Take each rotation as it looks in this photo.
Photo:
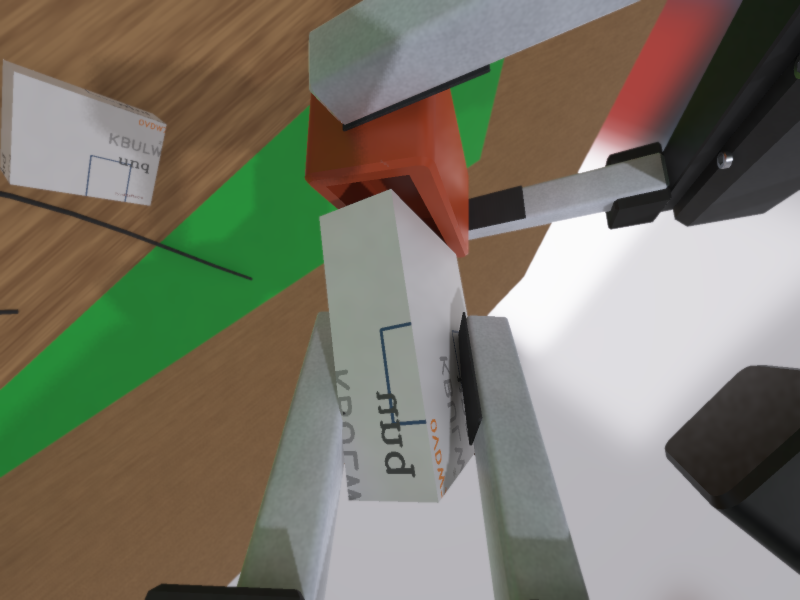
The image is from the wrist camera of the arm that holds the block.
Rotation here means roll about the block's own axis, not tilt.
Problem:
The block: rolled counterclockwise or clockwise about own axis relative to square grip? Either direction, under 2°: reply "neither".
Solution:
counterclockwise
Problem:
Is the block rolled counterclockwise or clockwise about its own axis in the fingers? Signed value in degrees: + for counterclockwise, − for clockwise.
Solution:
+24.2
